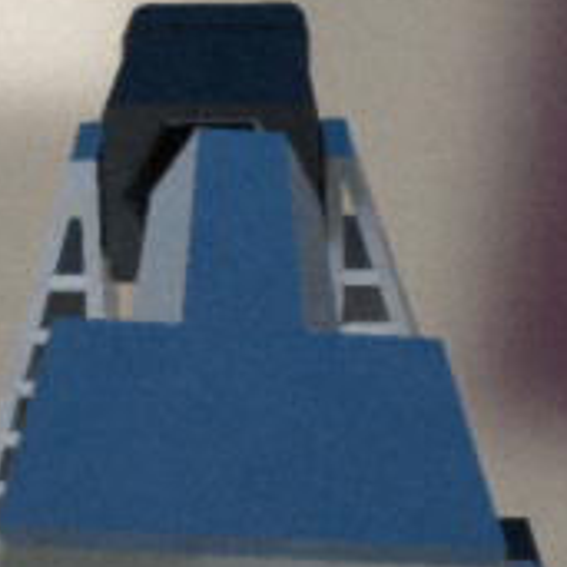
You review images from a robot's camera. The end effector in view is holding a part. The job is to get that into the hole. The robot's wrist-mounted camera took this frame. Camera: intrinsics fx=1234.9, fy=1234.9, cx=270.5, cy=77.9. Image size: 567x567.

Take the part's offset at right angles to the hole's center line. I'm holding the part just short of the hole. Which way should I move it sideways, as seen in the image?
Left.
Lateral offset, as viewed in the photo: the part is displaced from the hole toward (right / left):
Right
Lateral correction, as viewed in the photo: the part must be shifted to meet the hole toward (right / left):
Left
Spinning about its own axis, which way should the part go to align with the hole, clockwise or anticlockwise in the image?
It should go anticlockwise.
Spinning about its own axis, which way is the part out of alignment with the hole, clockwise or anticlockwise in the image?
It's out clockwise.
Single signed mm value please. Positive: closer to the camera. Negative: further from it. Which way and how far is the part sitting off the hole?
2.1
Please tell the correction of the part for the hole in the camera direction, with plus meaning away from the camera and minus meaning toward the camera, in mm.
+2.1 mm
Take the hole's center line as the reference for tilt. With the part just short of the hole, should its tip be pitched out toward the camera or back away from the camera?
Back away from the camera
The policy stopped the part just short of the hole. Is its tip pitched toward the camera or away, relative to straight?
Its tip is pitched toward the camera.
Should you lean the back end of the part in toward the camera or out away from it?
toward
